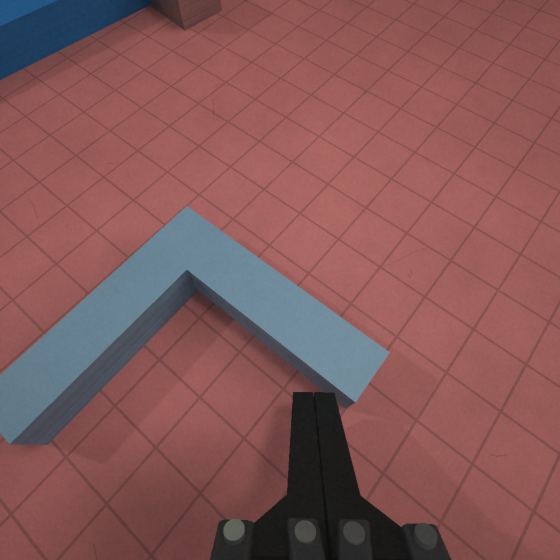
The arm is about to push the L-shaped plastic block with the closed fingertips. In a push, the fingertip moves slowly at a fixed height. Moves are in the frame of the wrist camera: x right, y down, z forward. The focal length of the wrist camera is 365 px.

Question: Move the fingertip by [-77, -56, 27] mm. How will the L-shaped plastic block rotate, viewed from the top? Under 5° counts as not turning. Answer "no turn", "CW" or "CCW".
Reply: no turn

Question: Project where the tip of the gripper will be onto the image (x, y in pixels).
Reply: [122, 256]

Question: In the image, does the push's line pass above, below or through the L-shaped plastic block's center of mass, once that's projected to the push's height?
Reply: Through it

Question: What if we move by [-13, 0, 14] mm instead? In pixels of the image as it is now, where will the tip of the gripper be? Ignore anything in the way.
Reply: [275, 401]

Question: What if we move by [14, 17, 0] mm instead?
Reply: [353, 465]
